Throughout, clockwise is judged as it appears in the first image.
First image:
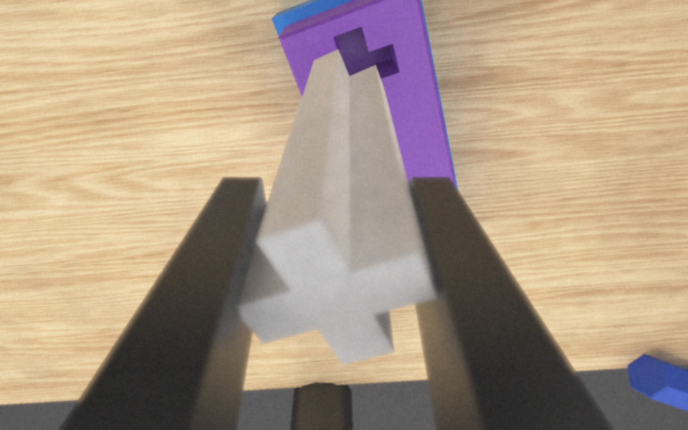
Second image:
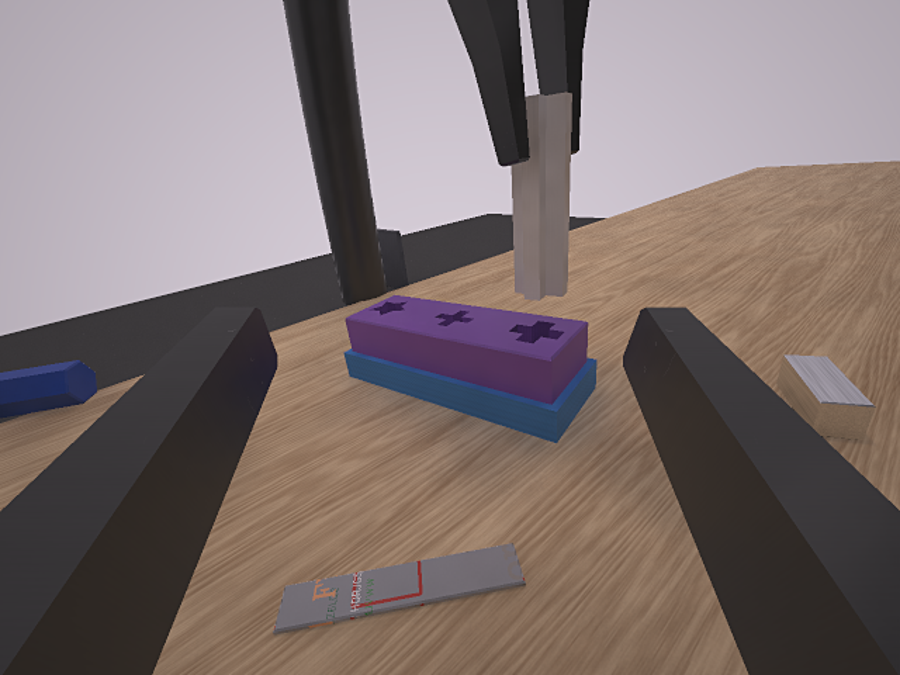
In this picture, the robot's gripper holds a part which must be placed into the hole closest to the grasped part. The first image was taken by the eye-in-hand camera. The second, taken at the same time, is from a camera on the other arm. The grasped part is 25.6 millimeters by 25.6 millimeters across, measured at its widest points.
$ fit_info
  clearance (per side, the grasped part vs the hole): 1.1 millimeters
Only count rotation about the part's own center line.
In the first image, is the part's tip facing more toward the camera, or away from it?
Away

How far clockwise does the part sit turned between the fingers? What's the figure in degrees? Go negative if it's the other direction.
-24
